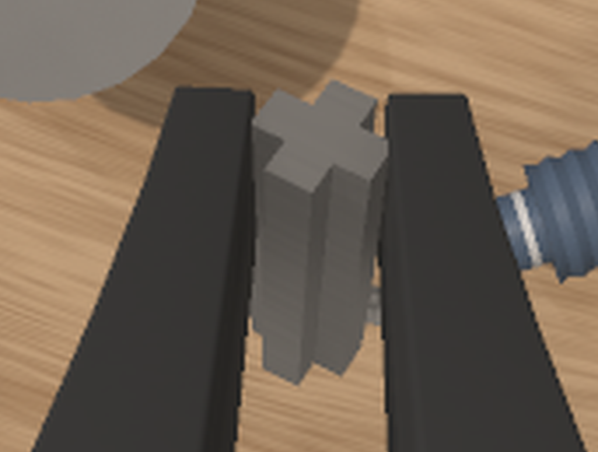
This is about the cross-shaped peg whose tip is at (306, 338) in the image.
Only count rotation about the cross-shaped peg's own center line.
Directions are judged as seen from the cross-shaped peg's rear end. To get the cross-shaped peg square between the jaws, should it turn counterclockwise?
Yes
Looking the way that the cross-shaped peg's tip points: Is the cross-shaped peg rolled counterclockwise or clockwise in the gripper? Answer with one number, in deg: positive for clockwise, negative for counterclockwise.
+28
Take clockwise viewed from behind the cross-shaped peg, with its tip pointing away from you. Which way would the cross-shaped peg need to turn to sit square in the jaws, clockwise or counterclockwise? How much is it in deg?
Counterclockwise, 28°
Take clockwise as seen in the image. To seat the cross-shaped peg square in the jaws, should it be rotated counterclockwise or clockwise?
Counterclockwise
